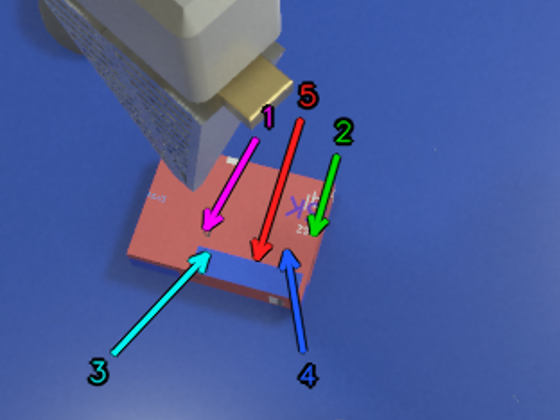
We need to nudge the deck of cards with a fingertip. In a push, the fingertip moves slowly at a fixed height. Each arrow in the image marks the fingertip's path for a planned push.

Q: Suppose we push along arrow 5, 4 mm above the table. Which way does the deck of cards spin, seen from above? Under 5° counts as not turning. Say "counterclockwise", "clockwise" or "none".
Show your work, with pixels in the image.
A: The push goes from (300, 120) to (257, 257).
In the image, it goes mostly down.
The center of mass is at (232, 224).
The push's line passes right of the center of mass.
Pushing down, right of the center of mass, turns it clockwise.
Answer: clockwise
